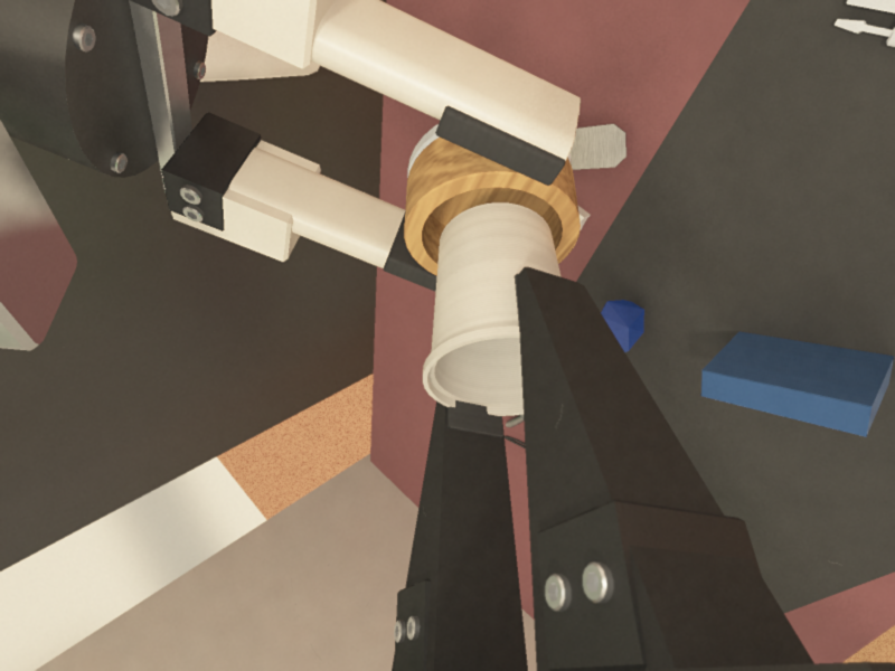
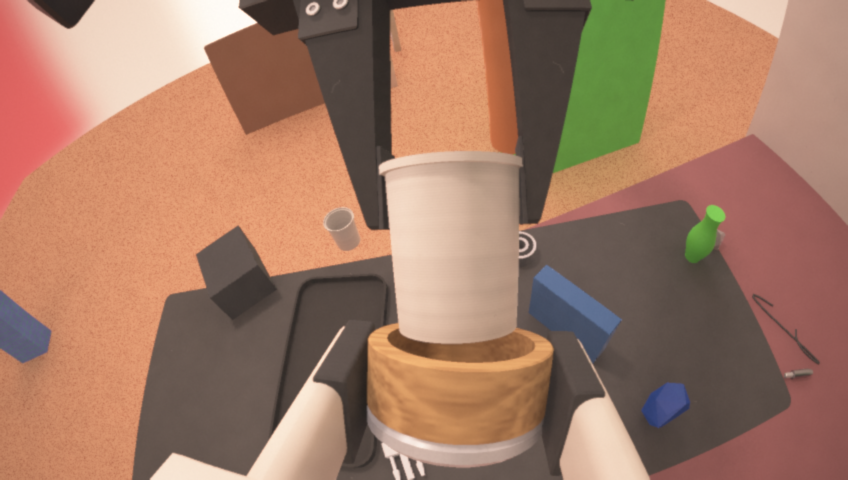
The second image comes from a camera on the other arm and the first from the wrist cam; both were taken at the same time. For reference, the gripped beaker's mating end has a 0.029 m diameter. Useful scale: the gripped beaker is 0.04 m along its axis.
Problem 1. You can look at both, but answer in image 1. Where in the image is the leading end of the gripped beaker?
(495, 245)
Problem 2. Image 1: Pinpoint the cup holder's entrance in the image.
(491, 238)
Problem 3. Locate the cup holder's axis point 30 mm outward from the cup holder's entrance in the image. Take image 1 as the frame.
(495, 338)
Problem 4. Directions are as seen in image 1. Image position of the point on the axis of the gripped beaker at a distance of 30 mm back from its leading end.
(502, 342)
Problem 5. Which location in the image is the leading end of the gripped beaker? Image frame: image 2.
(457, 326)
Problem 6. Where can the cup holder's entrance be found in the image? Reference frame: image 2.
(461, 339)
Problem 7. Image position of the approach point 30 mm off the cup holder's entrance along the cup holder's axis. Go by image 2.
(468, 218)
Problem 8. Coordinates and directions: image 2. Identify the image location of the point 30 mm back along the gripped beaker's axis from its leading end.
(453, 205)
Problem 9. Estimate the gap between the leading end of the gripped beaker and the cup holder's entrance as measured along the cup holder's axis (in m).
0.0031 m
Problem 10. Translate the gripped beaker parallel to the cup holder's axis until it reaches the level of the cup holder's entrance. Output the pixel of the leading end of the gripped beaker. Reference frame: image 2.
(457, 338)
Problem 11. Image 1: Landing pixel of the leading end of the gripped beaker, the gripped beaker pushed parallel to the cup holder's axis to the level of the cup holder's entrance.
(494, 236)
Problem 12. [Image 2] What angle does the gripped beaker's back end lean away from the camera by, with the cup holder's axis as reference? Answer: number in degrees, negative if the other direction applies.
-1
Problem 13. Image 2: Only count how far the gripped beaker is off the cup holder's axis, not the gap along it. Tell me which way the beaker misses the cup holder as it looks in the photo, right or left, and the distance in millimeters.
Left, 1.1 millimeters
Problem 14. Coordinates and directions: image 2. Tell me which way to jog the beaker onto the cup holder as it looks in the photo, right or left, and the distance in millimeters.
Right, 1.1 millimeters
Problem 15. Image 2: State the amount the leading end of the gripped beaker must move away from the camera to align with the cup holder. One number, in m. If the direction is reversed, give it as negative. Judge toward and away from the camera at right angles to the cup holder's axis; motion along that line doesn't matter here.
-0.0005
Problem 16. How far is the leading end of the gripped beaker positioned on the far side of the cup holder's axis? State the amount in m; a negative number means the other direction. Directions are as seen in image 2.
0.0005
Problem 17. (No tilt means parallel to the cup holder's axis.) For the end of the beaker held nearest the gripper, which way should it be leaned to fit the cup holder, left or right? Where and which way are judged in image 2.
right
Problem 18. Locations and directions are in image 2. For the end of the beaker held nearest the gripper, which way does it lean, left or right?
left
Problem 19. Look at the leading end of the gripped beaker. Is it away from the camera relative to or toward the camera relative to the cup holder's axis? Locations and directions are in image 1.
Toward
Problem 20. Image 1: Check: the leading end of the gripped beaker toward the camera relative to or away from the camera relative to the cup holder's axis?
Toward
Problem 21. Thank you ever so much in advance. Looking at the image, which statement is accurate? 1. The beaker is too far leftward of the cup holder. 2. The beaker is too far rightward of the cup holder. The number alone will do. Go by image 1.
2
